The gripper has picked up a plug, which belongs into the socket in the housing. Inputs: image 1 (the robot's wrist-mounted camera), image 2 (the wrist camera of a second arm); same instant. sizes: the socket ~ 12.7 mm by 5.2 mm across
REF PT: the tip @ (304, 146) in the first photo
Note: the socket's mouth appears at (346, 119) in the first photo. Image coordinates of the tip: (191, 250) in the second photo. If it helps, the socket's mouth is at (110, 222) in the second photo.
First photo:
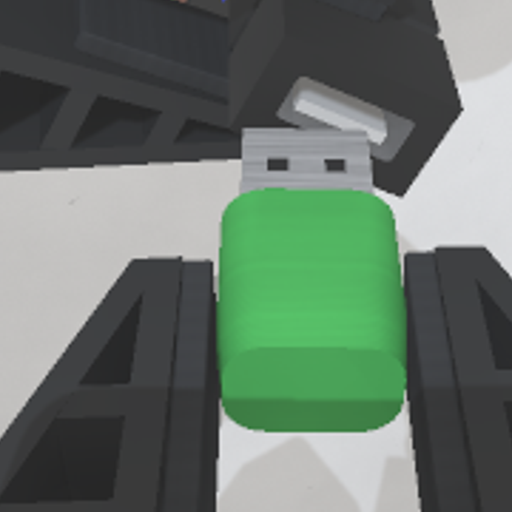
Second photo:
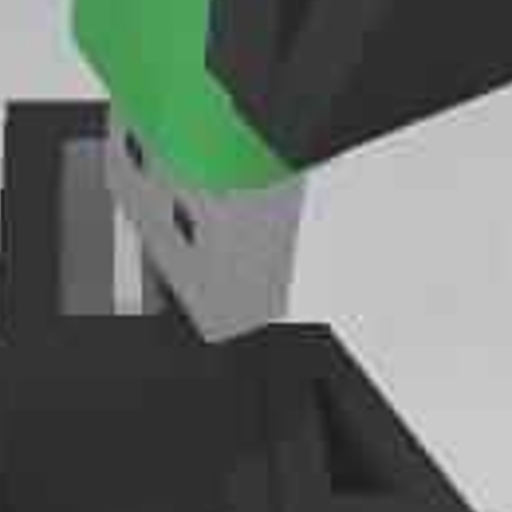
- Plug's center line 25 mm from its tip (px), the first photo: (311, 341)
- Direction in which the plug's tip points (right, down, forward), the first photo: [-0.02, -0.50, 0.87]
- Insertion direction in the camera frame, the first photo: [-0.05, -0.47, 0.88]
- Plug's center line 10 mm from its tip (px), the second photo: (205, 110)
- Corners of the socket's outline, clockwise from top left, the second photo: (62, 139), (155, 139), (163, 315), (59, 316)
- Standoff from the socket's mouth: 0.4 mm
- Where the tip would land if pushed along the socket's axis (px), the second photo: (191, 255)
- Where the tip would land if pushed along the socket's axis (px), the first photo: (304, 143)
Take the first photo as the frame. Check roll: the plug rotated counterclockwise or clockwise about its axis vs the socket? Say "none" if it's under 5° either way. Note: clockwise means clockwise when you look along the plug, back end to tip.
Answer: Counterclockwise
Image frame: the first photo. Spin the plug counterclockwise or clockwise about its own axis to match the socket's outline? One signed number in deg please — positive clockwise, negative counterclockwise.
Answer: 25
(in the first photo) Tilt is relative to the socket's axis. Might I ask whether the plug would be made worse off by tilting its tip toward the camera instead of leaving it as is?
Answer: Yes
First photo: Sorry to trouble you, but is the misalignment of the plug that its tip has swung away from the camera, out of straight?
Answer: No
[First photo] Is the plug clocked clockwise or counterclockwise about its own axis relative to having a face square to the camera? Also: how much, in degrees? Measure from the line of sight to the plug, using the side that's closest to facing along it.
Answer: Clockwise, 4°
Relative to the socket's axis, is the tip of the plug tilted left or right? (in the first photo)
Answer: Right
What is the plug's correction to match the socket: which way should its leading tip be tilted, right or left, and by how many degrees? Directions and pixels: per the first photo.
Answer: Left, 2 degrees
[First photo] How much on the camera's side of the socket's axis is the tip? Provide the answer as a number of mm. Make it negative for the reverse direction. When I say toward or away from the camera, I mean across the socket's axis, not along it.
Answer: -2.3
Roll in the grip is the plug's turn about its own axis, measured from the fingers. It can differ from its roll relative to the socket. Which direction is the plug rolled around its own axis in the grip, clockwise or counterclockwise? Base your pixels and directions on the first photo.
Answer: Clockwise
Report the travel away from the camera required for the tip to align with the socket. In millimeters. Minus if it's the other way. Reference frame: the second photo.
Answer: 2.2
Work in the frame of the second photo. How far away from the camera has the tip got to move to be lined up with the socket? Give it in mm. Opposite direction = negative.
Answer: 2.2
